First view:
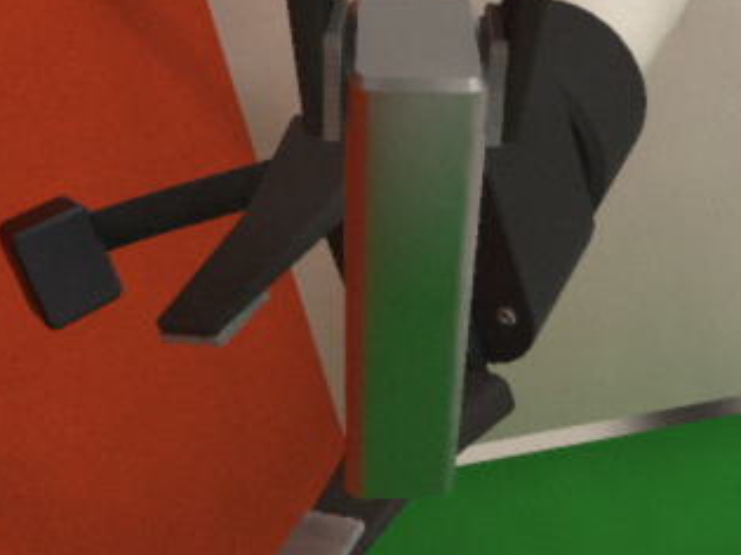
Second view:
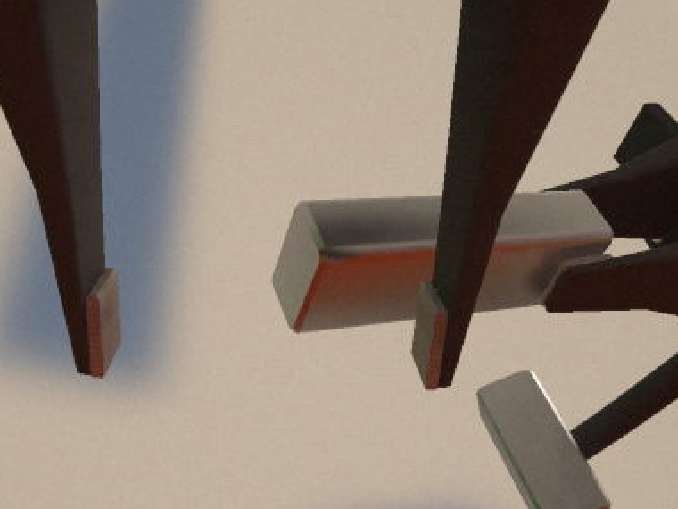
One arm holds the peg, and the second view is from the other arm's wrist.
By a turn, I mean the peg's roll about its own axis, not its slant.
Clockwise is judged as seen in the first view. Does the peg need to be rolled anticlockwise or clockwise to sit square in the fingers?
Clockwise
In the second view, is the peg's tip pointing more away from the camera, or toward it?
Toward
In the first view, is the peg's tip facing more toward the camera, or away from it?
Away
